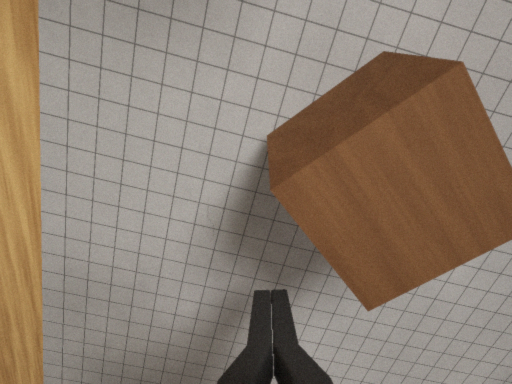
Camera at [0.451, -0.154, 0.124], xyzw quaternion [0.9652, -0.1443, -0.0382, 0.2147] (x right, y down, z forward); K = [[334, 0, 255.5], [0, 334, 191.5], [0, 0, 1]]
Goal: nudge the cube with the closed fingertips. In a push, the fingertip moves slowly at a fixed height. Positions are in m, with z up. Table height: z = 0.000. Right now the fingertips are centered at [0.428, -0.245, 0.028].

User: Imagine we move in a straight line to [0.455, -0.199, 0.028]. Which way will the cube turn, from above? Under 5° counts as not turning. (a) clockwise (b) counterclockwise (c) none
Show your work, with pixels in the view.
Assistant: The push goes from [271, 306] to [313, 181].
In the view, it goes mostly up.
The center of mass is at [376, 172]. Projected to the push's height, it's at [379, 176].
The push's line passes left of the center of mass.
Pushing up, left of the center of mass, turns it clockwise.
Answer: a
